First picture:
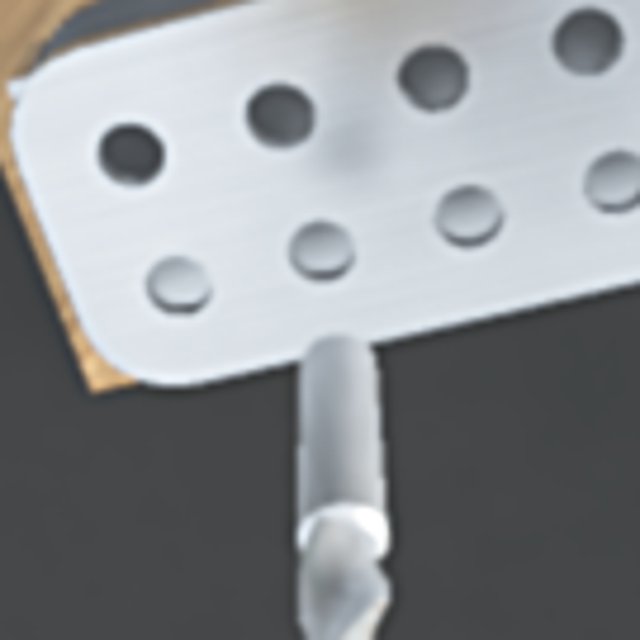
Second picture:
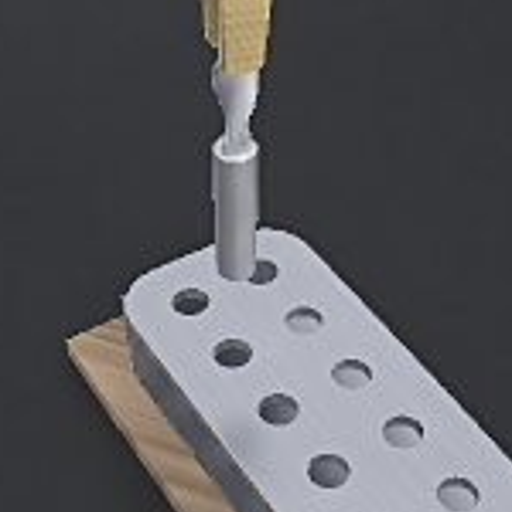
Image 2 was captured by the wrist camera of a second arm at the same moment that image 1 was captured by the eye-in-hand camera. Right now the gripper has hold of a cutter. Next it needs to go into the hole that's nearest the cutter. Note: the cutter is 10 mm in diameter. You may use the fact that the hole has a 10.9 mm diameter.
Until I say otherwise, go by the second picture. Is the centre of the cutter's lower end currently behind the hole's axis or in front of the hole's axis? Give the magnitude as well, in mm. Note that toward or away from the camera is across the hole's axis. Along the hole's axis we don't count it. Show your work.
The second picture: leading end at [236, 270], hole at [232, 353]
The first picture: leading end at [338, 362], hole at [321, 252]
Let g be the gap along the axis, d the offset away from the second picture's camera, and s the offset to the right in the second picture
s ≈ 1.4 mm
In the second picture it looks 20.9 mm out along the axis: 0.67 g + 0.75 d = 20.9
In the first picture it looks 2.7 mm across the axis (right is positive): -0.97 d + 0.22 s = 2.7
Solving: g = 34.0 mm, d = -2.5 mm
Final answer: in front, 2.5 mm

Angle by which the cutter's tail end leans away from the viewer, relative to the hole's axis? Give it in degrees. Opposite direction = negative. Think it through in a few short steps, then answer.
If it were straight, the cutter would be seen about 46° from end-on
It's seen about 45° from end-on
Its tail end leans 46 - 45 = 1° toward the viewer, so its leading end points away from the viewer
Final answer: -1
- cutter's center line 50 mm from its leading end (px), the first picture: [344, 600]
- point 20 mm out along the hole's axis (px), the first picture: [319, 315]
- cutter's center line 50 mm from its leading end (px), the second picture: [235, 110]
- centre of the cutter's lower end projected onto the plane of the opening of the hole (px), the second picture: [238, 359]
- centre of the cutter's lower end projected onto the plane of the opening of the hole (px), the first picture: [339, 247]
